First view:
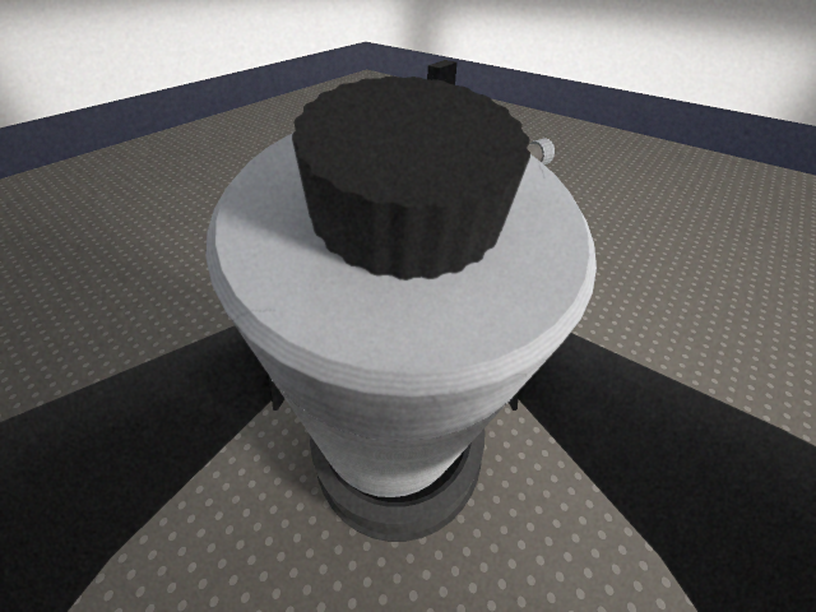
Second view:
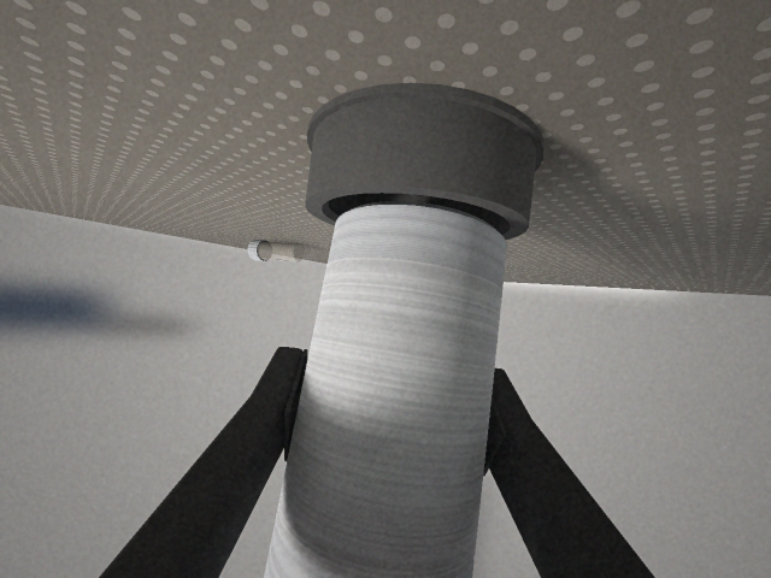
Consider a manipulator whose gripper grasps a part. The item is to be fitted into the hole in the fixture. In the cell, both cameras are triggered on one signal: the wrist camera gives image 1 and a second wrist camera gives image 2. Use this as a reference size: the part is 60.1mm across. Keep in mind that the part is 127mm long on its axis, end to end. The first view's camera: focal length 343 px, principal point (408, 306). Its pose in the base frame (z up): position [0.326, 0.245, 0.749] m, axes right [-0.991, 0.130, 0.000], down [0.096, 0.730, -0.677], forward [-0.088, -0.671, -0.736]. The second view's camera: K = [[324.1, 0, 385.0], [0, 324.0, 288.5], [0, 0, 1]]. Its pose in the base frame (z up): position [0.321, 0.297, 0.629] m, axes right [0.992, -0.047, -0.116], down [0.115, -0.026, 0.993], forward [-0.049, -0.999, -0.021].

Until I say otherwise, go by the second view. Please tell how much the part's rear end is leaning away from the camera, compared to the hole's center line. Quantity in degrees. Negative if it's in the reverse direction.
-9
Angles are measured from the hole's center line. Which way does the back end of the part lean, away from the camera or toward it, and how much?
Toward the camera, 9 degrees.
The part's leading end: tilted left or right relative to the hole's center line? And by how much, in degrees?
Right, 2 degrees
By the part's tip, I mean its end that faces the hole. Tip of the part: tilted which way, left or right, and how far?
2° to the right
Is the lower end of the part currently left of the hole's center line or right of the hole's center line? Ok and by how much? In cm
Right, 0.26 cm
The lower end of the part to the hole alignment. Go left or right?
Left
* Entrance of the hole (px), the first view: (397, 423)
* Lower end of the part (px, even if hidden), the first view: (391, 418)
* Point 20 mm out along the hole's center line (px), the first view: (396, 402)
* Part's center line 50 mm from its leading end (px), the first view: (394, 372)
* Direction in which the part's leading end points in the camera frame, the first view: [-0.06, 0.56, 0.82]
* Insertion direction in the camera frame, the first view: [0.00, 0.68, 0.74]
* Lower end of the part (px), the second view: (419, 237)
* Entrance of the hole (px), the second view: (413, 223)
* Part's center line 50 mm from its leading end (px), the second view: (397, 378)
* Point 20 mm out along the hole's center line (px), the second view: (407, 278)
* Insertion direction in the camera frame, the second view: [0.12, -0.99, 0.02]
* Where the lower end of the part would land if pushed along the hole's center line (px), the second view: (420, 224)
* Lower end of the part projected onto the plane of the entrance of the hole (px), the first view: (391, 423)
